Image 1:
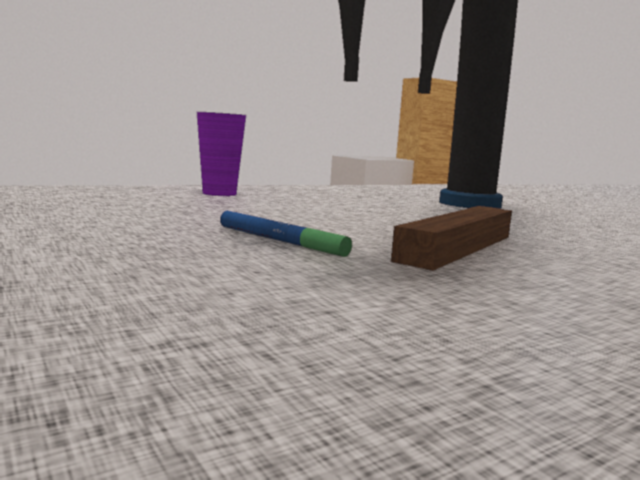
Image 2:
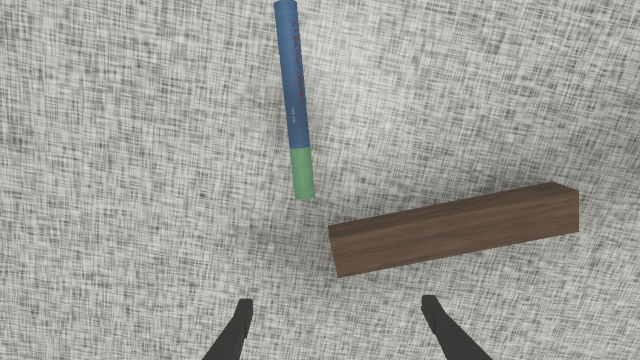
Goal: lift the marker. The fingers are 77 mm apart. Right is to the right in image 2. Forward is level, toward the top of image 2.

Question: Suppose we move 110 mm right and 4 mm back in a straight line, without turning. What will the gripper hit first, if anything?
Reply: Nothing
